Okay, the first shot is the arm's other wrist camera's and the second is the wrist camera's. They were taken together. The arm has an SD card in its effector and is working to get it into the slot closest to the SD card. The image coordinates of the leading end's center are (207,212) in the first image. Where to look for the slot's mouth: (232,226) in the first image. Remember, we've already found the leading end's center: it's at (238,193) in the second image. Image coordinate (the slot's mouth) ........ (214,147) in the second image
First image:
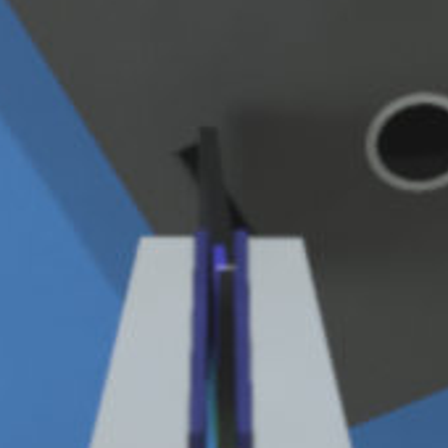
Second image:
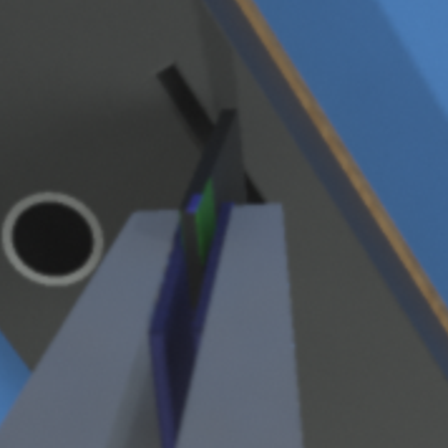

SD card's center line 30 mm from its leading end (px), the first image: (224,353)
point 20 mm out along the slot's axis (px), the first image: (236,317)
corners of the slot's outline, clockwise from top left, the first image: (176,155), (197,146), (285,293), (265,302)
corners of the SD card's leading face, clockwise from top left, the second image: (222,108), (238,107), (254,275), (239,276)
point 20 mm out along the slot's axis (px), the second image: (197,203)
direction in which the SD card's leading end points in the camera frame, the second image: [0.04, -0.38, 0.93]
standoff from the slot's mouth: 4.8 mm
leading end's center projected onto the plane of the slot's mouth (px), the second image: (241,180)
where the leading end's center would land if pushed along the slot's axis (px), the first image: (207,192)
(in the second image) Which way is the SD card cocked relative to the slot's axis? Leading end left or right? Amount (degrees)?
right, 2°
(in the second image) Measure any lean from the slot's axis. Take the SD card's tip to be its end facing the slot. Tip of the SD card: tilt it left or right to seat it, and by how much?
Left by 2°
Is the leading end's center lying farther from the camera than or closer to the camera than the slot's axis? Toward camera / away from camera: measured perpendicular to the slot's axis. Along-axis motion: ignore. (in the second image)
farther
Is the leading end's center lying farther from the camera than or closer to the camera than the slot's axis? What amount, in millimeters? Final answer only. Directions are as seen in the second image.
farther, 3.6 mm
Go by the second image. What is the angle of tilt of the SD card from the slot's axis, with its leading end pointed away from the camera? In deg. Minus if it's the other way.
-2
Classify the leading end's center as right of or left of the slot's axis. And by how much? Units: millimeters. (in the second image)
right, 4.7 mm
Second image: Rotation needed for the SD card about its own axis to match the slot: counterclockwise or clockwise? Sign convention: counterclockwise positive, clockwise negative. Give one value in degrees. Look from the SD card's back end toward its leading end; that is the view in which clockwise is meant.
27
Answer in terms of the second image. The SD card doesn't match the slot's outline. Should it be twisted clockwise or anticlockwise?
anticlockwise
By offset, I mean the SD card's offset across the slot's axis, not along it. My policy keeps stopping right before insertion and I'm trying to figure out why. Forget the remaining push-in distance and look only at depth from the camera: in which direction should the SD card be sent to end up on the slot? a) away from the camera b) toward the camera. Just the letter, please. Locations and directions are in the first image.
a
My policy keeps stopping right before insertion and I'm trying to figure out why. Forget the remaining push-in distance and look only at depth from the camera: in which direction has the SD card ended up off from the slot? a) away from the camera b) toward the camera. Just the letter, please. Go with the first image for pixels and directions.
b
